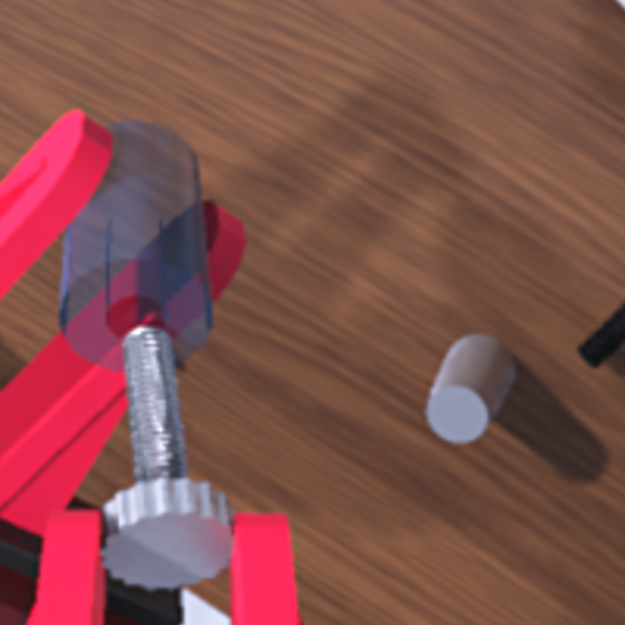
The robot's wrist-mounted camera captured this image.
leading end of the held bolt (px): (146, 343)
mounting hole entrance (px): (136, 318)

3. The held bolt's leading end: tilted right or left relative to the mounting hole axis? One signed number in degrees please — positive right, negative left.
-3

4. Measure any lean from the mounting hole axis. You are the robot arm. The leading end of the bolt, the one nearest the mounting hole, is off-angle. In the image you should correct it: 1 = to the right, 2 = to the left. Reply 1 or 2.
1
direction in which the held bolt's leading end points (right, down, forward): [-0.09, -0.80, 0.60]
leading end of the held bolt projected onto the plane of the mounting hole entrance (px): (146, 334)
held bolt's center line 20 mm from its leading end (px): (161, 474)

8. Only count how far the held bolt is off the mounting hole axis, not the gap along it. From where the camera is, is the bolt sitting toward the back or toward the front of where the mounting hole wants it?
back

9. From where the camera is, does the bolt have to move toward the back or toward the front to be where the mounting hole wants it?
front
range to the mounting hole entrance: 12.7 cm
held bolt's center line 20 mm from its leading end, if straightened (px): (150, 470)

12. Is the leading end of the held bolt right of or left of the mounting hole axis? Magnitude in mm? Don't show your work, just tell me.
1.2 mm right

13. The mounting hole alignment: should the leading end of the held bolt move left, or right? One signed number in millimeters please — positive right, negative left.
-1.2

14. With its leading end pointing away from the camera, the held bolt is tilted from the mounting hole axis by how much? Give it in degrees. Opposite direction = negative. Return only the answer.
-2

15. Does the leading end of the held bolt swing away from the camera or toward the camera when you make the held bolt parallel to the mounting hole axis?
away
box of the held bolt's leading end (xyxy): [123, 326, 170, 360]
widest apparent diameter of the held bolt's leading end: 48 px
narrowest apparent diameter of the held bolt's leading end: 33 px
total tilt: 4 deg
